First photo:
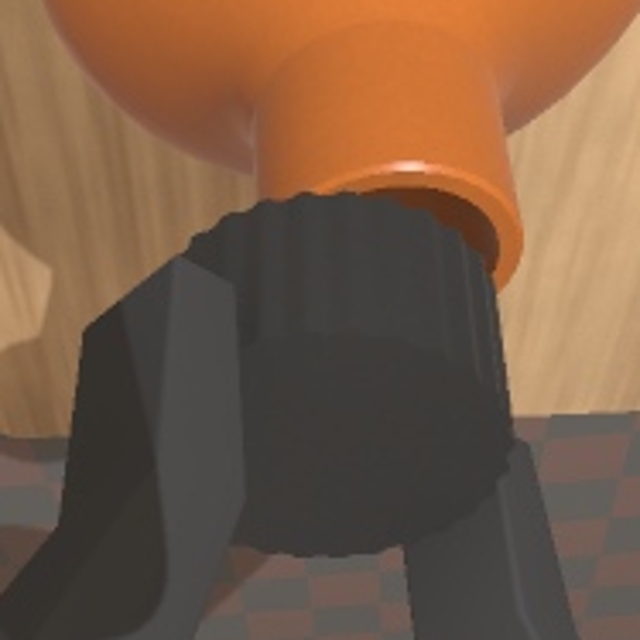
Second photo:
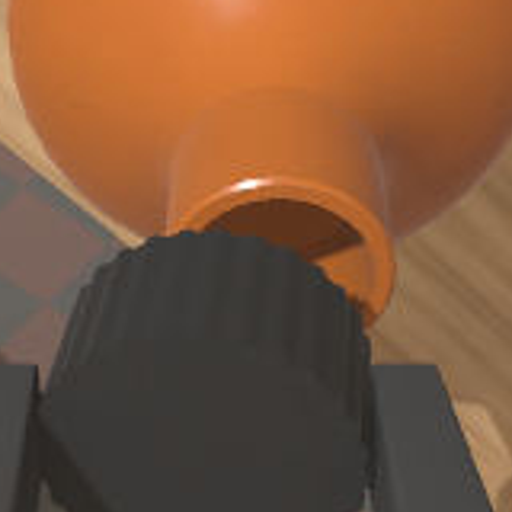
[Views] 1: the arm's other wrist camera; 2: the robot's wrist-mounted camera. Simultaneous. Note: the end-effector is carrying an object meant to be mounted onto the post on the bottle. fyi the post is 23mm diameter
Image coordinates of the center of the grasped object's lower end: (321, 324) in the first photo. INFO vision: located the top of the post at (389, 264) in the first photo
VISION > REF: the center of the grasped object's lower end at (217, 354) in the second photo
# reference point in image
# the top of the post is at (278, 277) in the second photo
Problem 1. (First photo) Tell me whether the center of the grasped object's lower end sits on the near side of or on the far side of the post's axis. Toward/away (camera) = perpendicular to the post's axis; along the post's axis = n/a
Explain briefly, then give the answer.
The first photo: leading end at (321, 324), post at (389, 264)
The second photo: leading end at (217, 354), post at (278, 277)
Let g be the gap along the axis, d the offset away from the first photo's camera, and s the offset to the right in the first photo
s ≈ -6.2 mm
In the first photo it looks 4.1 mm out along the axis: 0.75 g + 0.66 d + 0.02 s = 4.1
In the second photo it looks -5.9 mm across the axis (right is positive): 0.74 d + 0.67 s = -5.9
Solving: g = 7.7 mm, d = -2.4 mm
Answer: Near side
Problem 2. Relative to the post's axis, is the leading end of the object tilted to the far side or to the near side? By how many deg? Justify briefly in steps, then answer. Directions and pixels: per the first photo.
Leading end at (321, 324)
10 mm back along its center line: (323, 416)
If it were straight, that would be at (329, 422)
The difference has a component of 5.8 px to the near side
At about 7.15 px/mm, that's 5.8 / 7.15 = 0.8 mm
Its back end leans asin(0.8 / 10) = 5° that way, so its leading end points to the far side
Answer: 5° to the far side
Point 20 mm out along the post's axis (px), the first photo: (411, 455)
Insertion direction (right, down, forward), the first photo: [0.00, -0.86, 0.50]
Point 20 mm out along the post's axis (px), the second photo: (281, 427)
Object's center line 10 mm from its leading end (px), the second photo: (204, 429)
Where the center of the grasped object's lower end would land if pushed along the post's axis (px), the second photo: (220, 302)
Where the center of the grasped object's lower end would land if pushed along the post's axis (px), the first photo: (316, 256)
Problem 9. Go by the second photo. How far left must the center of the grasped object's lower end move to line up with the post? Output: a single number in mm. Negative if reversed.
-5.7
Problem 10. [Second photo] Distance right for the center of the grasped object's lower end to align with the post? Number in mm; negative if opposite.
5.7
